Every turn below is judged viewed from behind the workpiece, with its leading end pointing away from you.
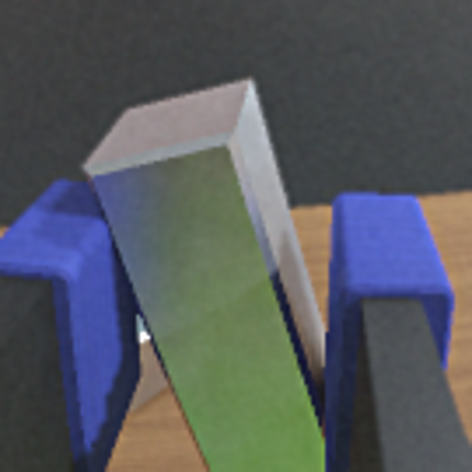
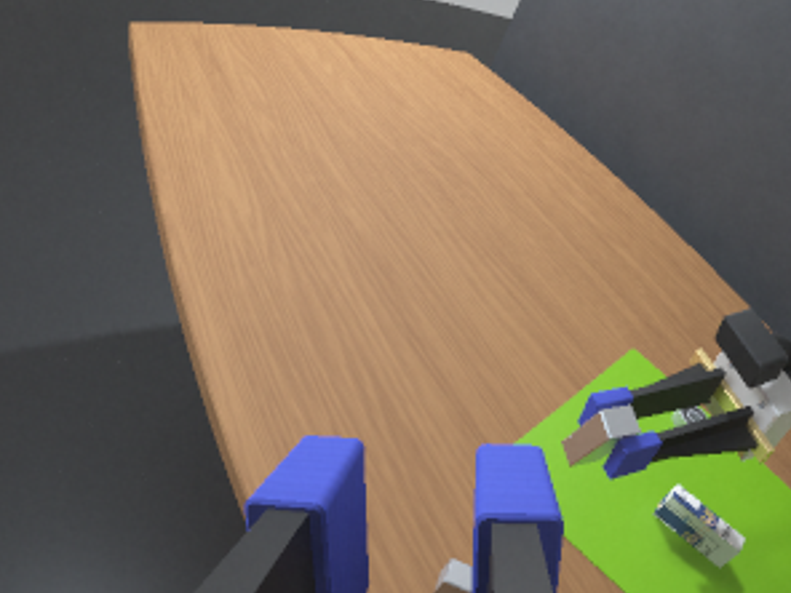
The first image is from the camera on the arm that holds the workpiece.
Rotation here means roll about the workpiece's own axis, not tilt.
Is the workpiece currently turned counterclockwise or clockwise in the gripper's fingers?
Counterclockwise
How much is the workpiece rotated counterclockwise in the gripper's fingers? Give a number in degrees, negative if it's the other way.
16.5
